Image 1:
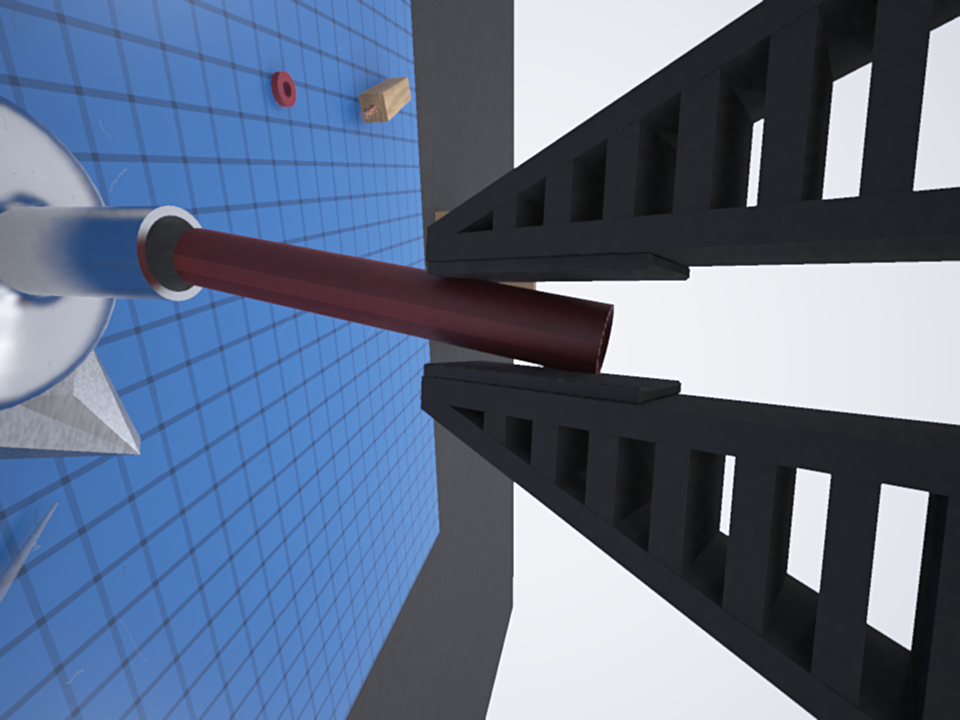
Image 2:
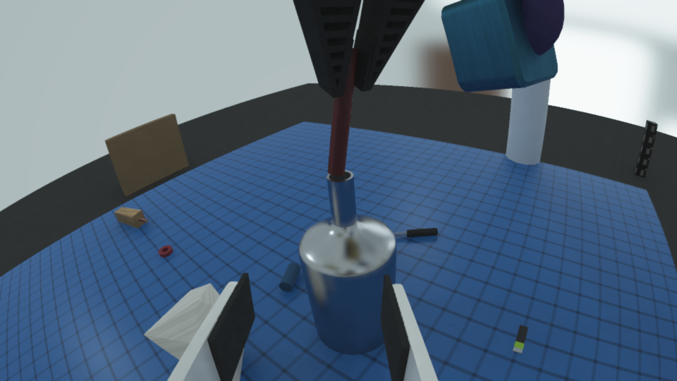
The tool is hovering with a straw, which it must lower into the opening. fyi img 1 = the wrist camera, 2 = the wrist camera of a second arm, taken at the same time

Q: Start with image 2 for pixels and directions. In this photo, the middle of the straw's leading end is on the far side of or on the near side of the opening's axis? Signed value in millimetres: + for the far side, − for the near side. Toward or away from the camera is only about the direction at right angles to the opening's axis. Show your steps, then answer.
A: Image 2: leading end at [336, 172], opening at [340, 175]
Image 1: leading end at [198, 257], opening at [176, 254]
Let g be the gap along the axis, d the offset away from image 2's camera, and s the offset to the right in image 2
s ≈ -2.1 mm
In image 2 it looks 2.3 mm out along the axis: 0.9 g + 0.43 d = 2.3
In image 1 it looks 0.5 mm across the axis (down is positive): 0.64 d + 0.76 s = 0.5
Solving: g = 1.0 mm, d = 3.3 mm
Answer: 3.3
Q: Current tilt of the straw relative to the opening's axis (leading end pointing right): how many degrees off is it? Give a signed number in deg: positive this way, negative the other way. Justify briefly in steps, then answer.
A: Leading end at [336, 172]
30 mm back along its center line: [340, 122]
If it were straight, that would be at [330, 123]
The difference has a component of 10.0 px right
At about 1.82 px/mm, that's 10.0 / 1.82 = 5.5 mm
Its tail end leans asin(5.5 / 30) = 11° that way, so its leading end points left
Answer: -11
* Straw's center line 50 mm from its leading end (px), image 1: [458, 311]
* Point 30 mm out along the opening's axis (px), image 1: [337, 256]
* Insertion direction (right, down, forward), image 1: [-0.97, -0.06, 0.23]
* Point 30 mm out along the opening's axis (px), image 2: [334, 126]
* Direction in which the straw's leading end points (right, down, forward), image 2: [-0.09, 0.88, 0.46]
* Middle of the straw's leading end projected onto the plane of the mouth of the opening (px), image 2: [336, 173]
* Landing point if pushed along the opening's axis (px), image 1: [193, 257]
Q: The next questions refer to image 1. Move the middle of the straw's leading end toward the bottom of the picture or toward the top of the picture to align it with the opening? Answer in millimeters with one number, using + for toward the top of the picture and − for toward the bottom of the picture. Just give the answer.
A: 0.4
